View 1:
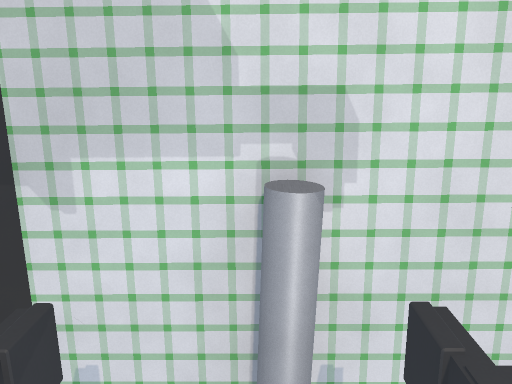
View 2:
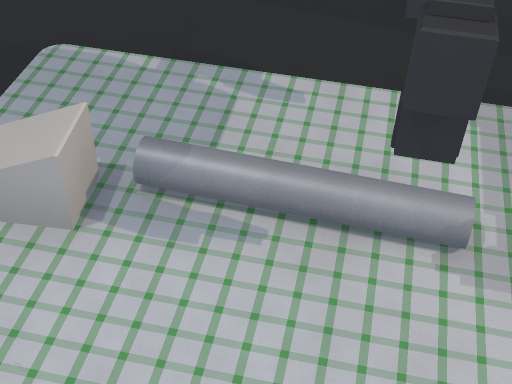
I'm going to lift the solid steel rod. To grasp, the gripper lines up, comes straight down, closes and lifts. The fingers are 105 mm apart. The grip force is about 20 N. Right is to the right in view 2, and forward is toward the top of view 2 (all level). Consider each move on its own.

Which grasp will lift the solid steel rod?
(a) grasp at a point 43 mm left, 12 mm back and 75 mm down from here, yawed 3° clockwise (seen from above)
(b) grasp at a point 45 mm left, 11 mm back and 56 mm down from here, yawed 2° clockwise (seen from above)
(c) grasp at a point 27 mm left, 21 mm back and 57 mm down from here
(a)

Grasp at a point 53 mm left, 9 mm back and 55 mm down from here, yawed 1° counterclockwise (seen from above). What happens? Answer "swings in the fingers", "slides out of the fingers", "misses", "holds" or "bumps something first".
slides out of the fingers

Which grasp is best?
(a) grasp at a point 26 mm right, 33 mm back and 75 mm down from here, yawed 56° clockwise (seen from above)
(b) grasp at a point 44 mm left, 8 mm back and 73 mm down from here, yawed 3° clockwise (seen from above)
(b)
